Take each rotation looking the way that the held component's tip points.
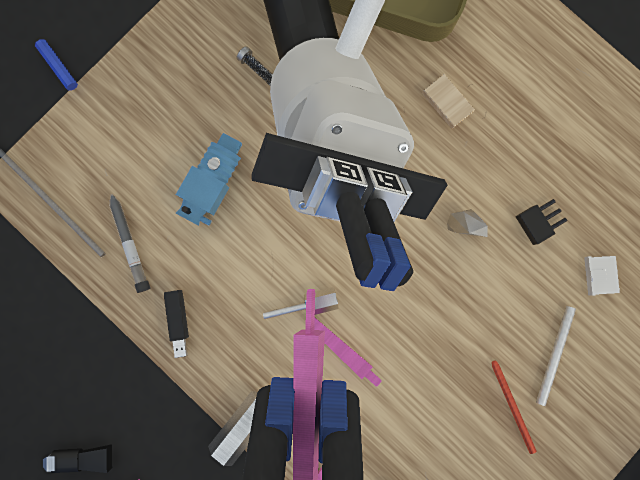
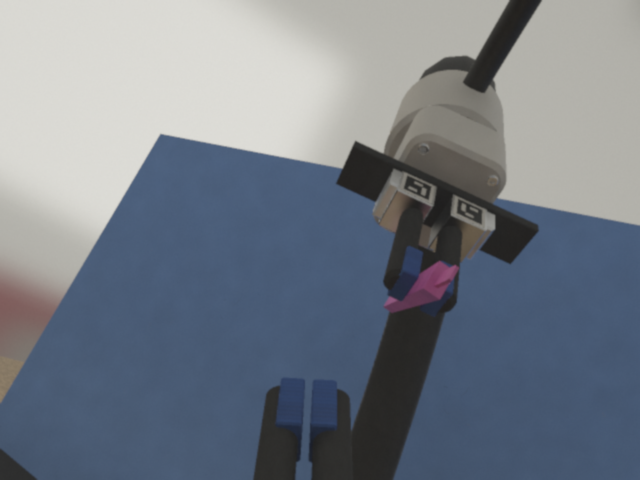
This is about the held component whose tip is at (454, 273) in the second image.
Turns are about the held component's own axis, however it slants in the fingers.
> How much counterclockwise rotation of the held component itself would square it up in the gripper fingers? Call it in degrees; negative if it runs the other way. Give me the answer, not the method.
-9.6
